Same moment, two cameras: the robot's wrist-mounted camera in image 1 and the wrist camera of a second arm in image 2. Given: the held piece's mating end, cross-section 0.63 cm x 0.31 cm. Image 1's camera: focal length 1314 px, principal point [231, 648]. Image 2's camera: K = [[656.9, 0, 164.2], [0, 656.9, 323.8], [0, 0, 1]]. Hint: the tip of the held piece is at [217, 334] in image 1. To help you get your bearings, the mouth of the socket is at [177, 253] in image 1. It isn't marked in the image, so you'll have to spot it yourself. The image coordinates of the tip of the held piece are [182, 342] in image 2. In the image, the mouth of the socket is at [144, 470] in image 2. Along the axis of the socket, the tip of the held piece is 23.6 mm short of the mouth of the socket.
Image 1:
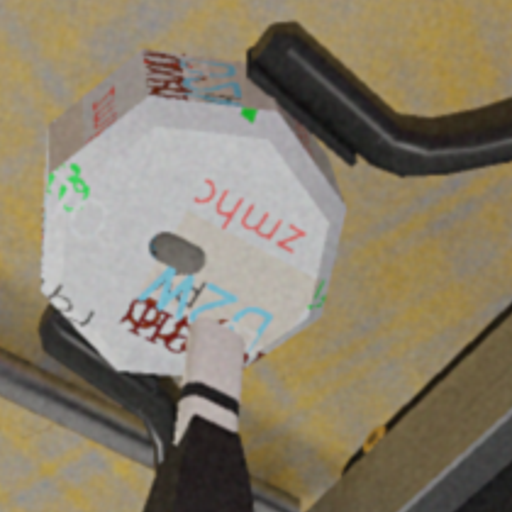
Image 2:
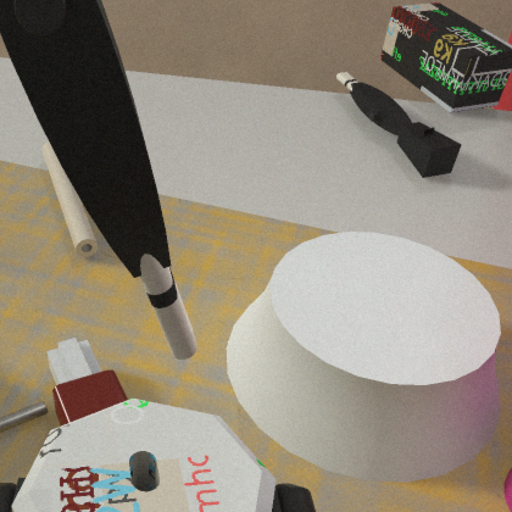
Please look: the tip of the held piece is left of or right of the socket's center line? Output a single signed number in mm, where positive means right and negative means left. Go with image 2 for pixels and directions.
+4
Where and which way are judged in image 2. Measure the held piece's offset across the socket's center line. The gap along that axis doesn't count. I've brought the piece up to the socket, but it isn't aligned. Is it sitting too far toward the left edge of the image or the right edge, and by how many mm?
The right edge, 4 mm
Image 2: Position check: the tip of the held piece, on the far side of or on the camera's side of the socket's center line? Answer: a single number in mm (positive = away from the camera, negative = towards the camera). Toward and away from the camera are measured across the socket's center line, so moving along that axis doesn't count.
0
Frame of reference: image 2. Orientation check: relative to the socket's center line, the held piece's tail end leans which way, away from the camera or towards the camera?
towards
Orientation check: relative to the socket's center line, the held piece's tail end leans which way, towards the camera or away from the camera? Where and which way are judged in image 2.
towards
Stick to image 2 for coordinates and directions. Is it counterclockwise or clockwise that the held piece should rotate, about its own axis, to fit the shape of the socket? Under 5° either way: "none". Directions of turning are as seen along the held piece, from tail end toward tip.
none
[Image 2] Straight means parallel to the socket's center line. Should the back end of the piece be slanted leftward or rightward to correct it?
It should be slanted rightward.
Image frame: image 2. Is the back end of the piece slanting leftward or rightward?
It slants leftward.
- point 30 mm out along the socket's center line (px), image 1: [198, 398]
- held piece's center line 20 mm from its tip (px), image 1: [200, 494]
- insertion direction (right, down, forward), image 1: [-0.10, -0.70, 0.71]
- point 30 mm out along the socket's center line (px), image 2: [149, 298]
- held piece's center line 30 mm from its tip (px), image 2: [91, 109]
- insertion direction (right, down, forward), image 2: [-0.04, 0.78, 0.62]
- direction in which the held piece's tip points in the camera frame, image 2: [0.29, 0.71, 0.64]
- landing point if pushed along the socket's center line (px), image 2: [173, 470]
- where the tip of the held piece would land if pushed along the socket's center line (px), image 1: [198, 226]
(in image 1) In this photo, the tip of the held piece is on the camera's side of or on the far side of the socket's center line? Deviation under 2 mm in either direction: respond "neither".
camera's side
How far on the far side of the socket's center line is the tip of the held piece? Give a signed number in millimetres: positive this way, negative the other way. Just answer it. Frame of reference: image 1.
-3
